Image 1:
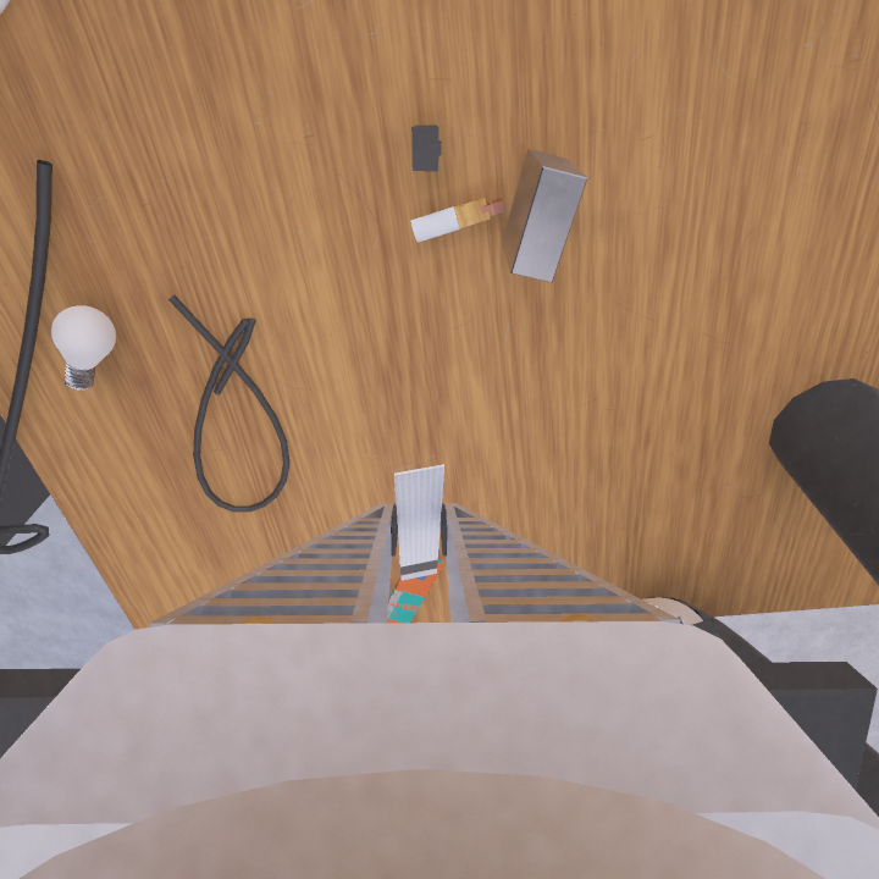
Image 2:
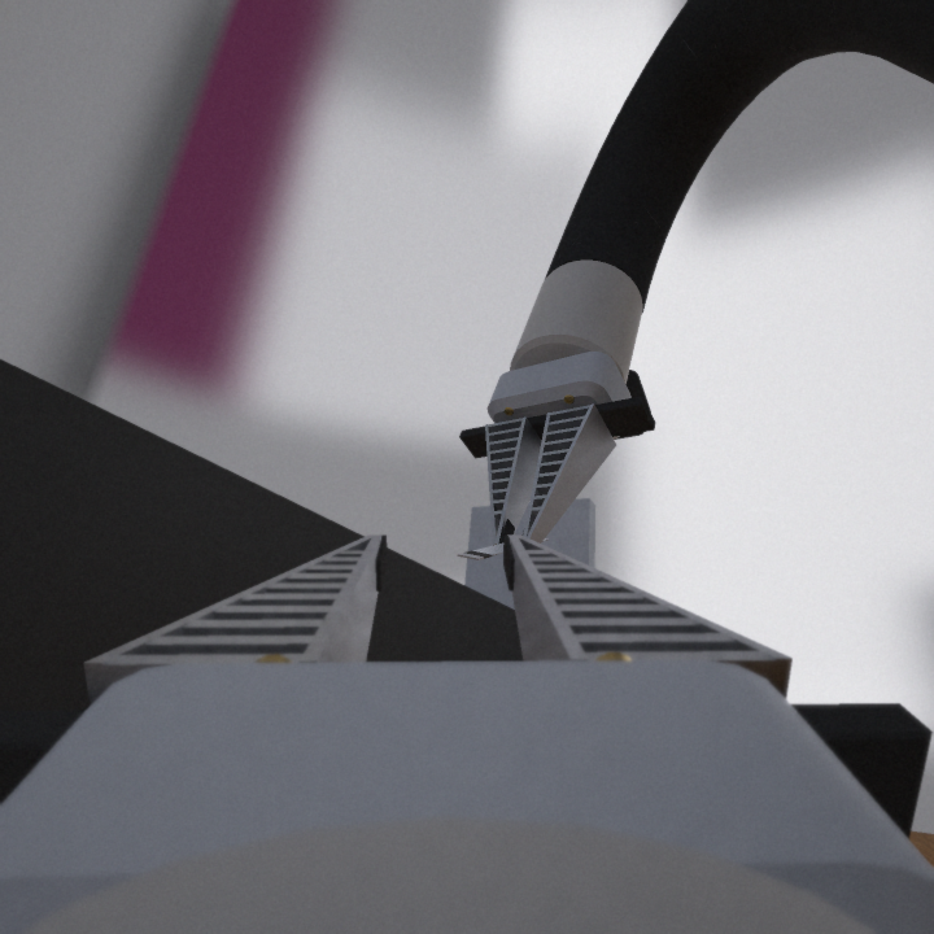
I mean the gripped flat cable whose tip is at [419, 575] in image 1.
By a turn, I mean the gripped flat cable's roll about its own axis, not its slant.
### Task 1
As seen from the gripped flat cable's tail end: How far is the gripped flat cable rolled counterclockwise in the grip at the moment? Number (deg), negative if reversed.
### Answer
11.8
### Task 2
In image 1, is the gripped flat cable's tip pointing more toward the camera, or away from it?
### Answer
away
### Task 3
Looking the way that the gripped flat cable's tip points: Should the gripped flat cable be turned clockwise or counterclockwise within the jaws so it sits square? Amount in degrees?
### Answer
11.8 degrees clockwise
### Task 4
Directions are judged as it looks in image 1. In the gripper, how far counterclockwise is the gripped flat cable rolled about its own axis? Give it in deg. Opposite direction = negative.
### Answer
11.8
